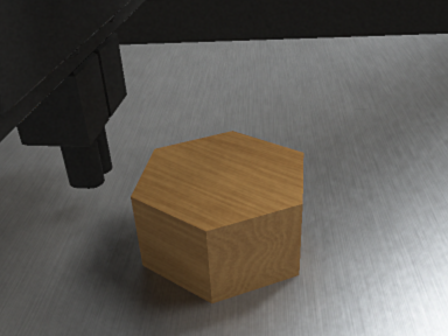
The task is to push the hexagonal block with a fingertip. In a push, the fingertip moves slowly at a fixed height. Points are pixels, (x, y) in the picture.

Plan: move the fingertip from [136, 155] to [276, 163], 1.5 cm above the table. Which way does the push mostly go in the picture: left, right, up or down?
right

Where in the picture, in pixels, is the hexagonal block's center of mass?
[223, 208]

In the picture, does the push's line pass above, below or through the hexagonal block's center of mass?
Above it

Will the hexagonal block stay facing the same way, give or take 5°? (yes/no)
no
